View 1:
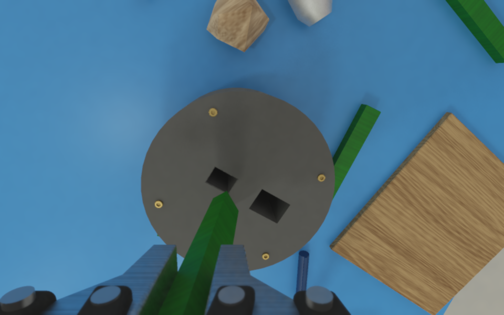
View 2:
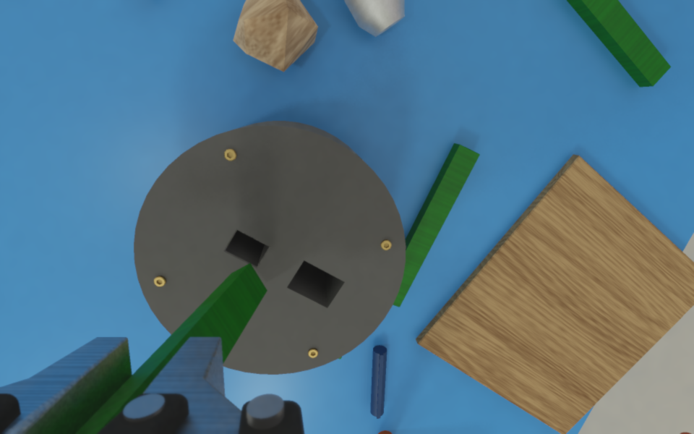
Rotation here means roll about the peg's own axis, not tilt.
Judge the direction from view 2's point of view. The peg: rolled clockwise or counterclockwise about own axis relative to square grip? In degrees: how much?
28.6° counterclockwise
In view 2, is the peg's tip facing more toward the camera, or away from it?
away
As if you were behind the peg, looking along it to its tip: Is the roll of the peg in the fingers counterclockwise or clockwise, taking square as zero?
counterclockwise
